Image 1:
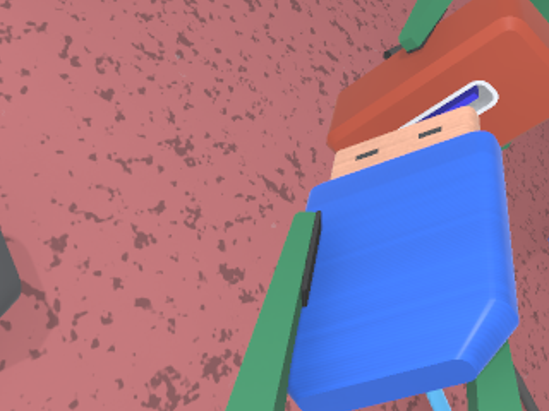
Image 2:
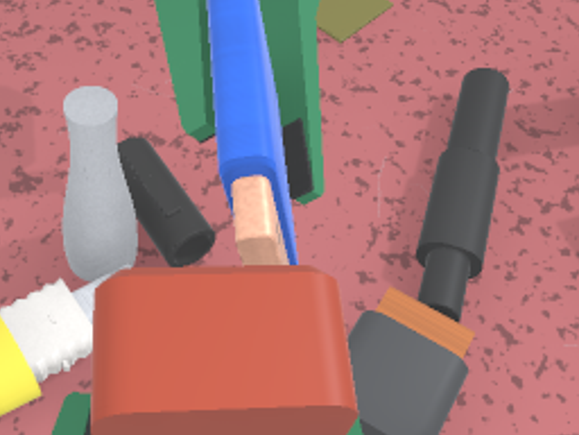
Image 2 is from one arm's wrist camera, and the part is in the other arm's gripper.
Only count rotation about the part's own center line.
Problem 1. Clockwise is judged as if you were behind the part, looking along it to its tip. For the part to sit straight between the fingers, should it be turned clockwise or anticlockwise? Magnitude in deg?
Clockwise, 30°
